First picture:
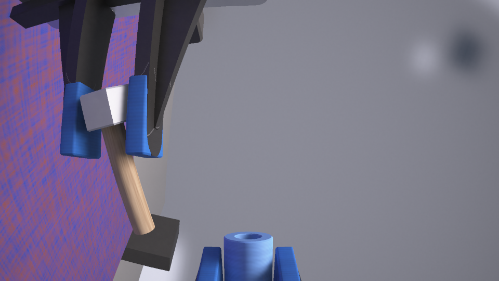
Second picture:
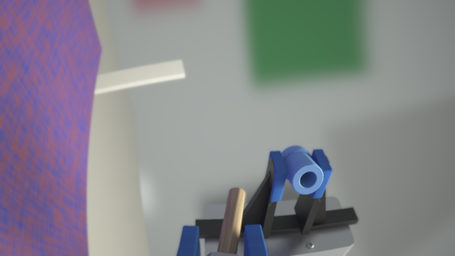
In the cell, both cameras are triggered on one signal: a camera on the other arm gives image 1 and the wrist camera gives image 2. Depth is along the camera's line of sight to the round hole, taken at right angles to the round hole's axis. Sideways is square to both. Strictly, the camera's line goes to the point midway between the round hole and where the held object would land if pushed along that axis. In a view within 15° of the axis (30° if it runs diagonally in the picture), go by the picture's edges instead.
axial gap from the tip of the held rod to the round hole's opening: 2 mm
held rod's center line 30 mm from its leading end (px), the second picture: x=227, y=250
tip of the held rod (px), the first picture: x=144, y=229
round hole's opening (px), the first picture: x=248, y=236
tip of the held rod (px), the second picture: x=237, y=193

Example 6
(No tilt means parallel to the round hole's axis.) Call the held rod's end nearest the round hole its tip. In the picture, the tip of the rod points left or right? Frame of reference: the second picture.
right

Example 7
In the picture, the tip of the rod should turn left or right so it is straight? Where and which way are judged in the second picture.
left
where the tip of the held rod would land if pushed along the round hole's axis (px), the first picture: x=144, y=234
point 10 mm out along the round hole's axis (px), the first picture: x=248, y=206
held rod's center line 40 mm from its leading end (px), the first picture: x=108, y=108
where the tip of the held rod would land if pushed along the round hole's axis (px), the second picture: x=236, y=191
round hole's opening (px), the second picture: x=308, y=179

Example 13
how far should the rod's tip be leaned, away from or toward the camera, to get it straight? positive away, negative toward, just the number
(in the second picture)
+11.7°

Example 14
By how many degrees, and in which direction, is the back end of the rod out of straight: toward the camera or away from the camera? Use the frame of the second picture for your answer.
11.7°, away from the camera
